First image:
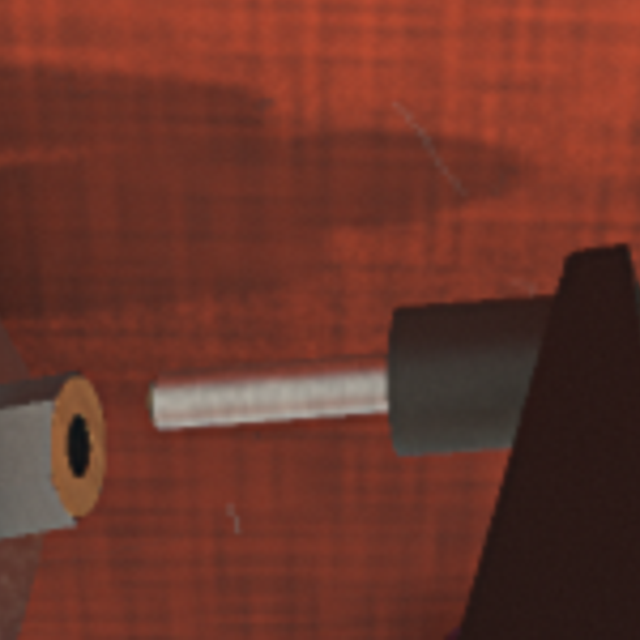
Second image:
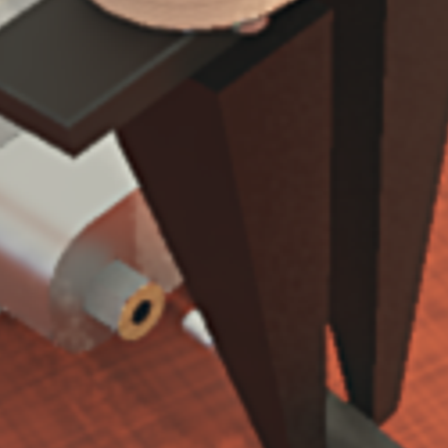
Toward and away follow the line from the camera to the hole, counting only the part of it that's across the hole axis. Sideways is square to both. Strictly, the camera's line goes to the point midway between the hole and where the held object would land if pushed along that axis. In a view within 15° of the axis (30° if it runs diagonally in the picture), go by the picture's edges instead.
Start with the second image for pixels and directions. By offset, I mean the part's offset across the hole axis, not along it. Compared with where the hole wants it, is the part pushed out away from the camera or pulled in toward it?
Pushed out
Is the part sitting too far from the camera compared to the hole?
Yes
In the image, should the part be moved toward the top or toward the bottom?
Bottom
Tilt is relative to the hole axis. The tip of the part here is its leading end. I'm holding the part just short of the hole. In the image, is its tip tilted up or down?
Up
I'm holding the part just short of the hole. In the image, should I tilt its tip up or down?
Down
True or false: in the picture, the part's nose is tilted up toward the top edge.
True
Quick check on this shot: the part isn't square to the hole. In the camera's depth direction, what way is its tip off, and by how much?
Away from the camera, 5°
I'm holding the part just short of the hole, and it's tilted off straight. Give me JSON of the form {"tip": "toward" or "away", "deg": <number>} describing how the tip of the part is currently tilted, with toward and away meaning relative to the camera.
{"tip": "away", "deg": 5}
